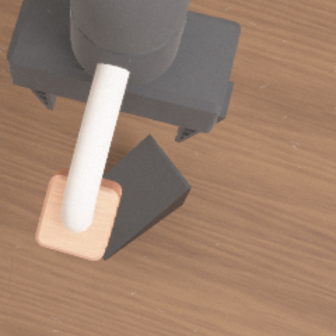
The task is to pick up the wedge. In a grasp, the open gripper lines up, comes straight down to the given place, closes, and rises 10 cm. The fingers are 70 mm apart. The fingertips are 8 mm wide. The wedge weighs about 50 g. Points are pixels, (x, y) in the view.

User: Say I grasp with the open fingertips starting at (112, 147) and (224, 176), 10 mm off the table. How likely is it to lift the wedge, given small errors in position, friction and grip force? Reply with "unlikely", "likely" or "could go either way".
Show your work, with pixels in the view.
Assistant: Way in: clear.
The fingers overlap it by 34 mm from their tips.
They meet a corner or a slope.
That's too steep for friction to hold.
Answer: unlikely
